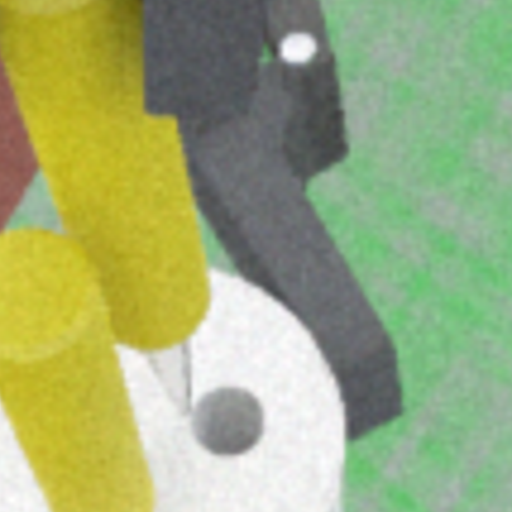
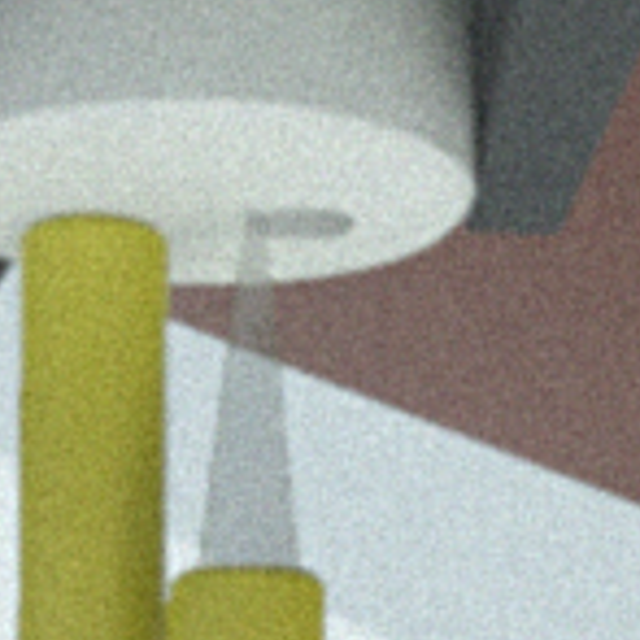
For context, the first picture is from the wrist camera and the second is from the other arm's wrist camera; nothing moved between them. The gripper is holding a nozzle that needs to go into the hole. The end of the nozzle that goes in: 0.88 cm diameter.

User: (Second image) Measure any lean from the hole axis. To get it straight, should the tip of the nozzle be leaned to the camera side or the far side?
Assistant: Lean it 3° to the camera side.
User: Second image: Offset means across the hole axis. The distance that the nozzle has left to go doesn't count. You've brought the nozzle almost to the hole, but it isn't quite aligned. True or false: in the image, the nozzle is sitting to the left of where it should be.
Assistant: True
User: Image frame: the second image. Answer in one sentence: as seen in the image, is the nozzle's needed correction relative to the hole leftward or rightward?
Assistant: Its needed correction is rightward.
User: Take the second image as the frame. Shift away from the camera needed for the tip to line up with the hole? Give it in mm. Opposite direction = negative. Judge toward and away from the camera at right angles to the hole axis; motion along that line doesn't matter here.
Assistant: 4.0
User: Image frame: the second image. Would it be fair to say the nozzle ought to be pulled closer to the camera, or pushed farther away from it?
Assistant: pushed
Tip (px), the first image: (184,409)
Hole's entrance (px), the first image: (228,421)
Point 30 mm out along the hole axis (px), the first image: (216,331)
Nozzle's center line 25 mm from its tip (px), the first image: (160,327)
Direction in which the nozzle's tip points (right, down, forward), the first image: [0.10, 0.34, 0.94]
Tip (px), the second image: (255,213)
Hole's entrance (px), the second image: (302,224)
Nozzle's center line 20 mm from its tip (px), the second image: (251,436)
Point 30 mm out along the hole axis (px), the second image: (303,556)
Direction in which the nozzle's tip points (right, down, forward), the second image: [0.01, -0.99, 0.14]
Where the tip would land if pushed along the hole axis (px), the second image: (255,210)
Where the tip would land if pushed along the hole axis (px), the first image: (184,410)
